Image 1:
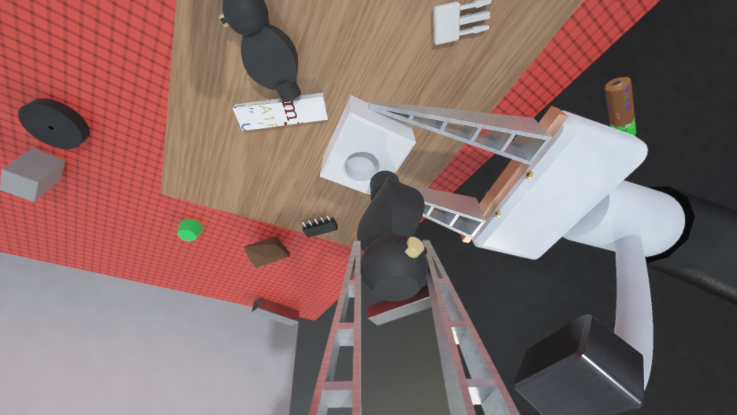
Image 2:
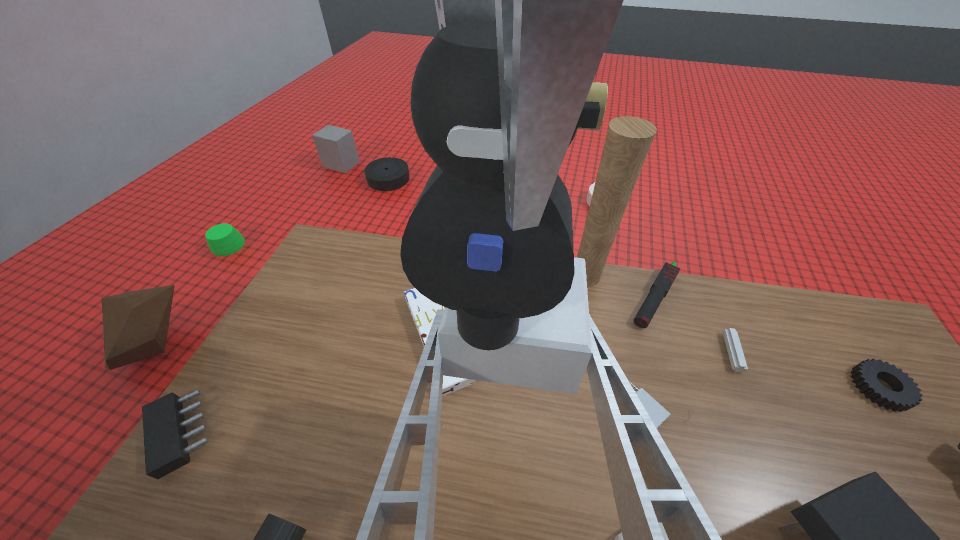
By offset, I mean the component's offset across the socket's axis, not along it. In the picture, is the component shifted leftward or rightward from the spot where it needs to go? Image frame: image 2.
It's shifted leftward.
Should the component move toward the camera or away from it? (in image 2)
away
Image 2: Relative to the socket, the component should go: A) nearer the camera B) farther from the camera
B
